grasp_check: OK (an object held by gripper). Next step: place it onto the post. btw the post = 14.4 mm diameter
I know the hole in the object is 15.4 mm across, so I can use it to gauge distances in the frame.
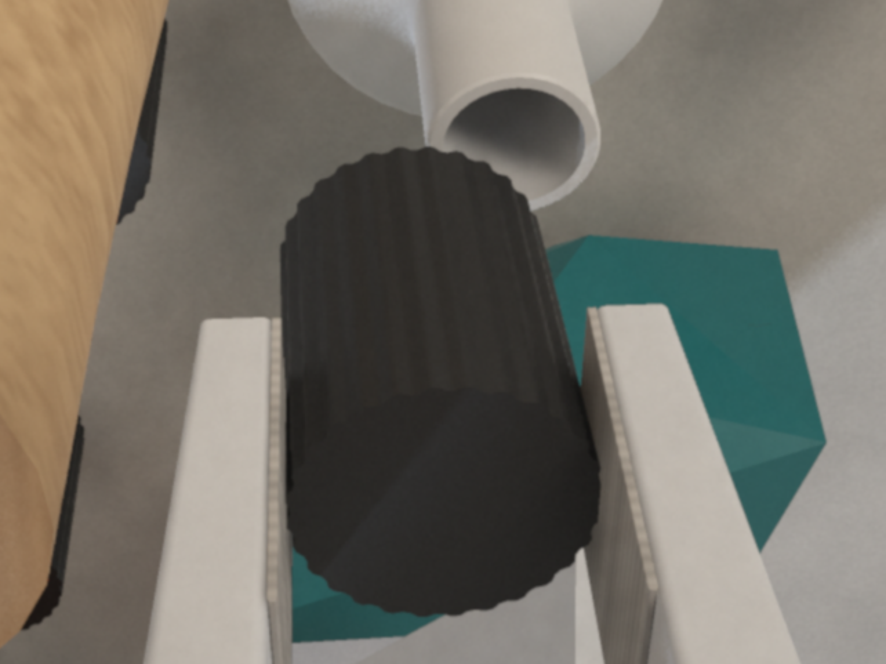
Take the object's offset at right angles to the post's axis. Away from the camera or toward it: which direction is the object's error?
Away from the camera.

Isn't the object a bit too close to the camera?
No

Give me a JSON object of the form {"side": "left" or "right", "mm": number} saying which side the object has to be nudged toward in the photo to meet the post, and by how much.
{"side": "right", "mm": 9.5}

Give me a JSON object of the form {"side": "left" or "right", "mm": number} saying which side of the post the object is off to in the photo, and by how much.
{"side": "left", "mm": 9.5}

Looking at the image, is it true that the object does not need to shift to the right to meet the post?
No

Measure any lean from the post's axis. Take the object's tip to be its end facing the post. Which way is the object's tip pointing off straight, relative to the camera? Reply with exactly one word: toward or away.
away

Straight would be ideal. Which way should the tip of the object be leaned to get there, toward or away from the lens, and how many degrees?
Toward the lens, 3°

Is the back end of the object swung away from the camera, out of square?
No

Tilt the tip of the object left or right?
Right

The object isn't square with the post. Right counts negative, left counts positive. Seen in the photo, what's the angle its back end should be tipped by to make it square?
2°

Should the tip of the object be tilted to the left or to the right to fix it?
The tip should be tilted to the right.
